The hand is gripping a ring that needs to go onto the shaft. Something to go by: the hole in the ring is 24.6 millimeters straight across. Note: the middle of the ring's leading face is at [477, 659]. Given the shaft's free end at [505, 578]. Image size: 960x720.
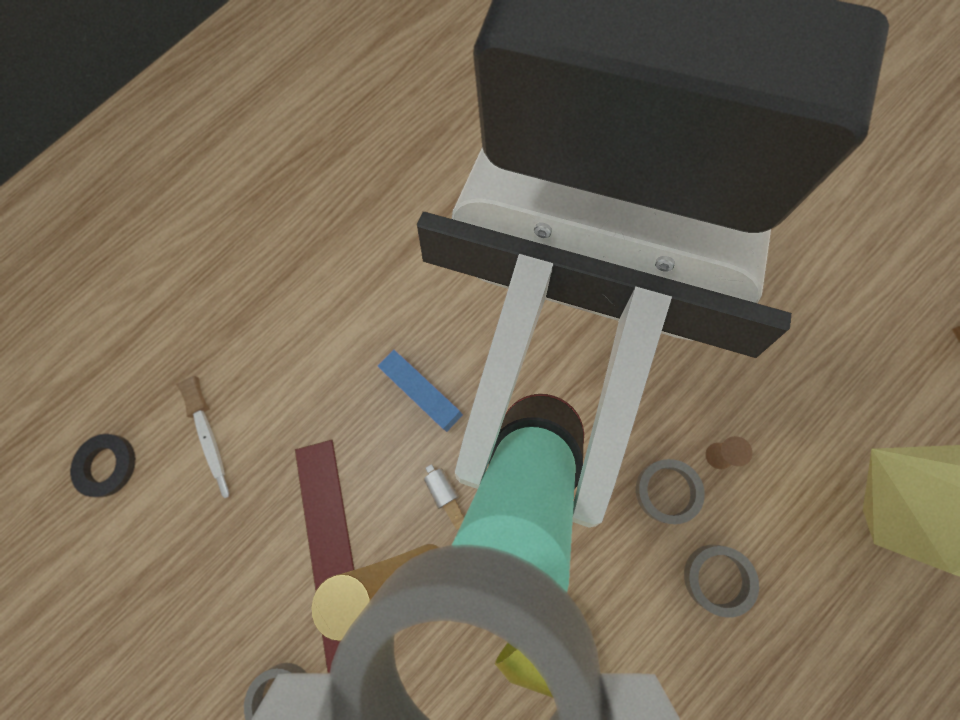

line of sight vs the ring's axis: 37 degrees
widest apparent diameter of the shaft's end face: 105 px
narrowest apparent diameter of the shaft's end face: 90 px
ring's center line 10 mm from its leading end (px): [458, 713]
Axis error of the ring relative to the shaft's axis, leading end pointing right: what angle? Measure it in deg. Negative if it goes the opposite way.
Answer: 2
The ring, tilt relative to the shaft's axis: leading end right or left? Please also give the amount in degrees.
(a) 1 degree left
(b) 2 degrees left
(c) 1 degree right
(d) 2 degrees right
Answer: d
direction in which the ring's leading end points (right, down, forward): [0.22, -0.09, 0.97]
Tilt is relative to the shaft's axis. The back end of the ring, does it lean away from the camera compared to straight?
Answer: No
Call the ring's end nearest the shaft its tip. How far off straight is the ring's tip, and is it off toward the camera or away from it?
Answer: 6°, away from the camera
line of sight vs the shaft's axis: 35 degrees
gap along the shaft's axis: 26.8 mm
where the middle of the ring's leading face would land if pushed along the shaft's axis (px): [506, 553]
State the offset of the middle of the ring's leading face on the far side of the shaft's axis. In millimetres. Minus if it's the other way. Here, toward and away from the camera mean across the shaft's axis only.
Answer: -5.1
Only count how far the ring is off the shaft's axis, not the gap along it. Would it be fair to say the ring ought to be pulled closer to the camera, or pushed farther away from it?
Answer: pushed
